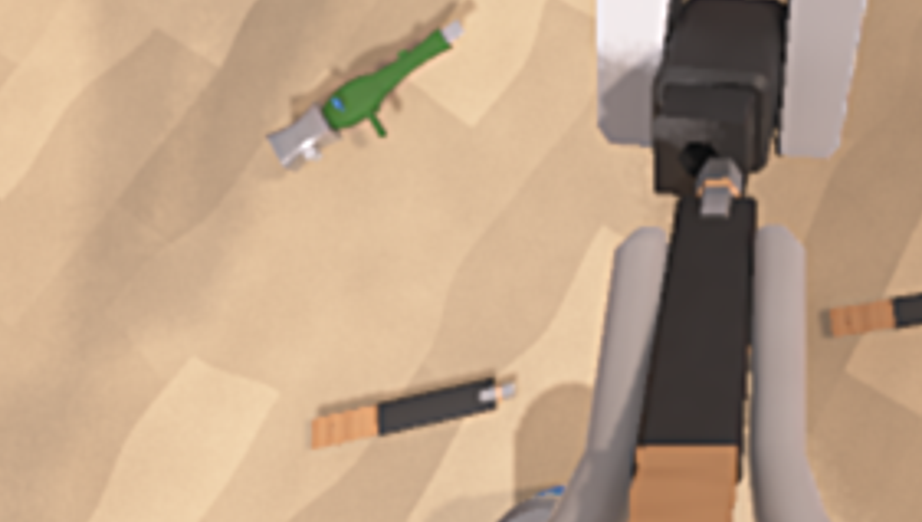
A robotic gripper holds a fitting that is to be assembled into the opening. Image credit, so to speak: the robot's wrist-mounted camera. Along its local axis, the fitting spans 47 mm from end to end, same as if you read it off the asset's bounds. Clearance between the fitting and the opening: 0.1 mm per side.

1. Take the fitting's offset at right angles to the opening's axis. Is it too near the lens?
No
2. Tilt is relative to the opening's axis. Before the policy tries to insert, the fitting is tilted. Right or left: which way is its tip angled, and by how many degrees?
Left, 5 degrees
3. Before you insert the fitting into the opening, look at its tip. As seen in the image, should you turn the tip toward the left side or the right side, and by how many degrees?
The right side, 5 degrees
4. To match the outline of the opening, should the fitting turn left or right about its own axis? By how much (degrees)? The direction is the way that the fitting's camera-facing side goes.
Right, 2 degrees
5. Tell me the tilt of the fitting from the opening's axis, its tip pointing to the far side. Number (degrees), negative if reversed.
-1
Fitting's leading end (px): (720, 174)
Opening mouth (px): (699, 159)
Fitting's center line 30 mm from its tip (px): (690, 447)
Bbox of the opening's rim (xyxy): [678, 141, 720, 177]
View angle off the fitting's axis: 36 degrees
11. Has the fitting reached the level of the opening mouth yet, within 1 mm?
Yes
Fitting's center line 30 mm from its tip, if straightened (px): (652, 430)
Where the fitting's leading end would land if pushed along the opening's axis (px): (721, 172)
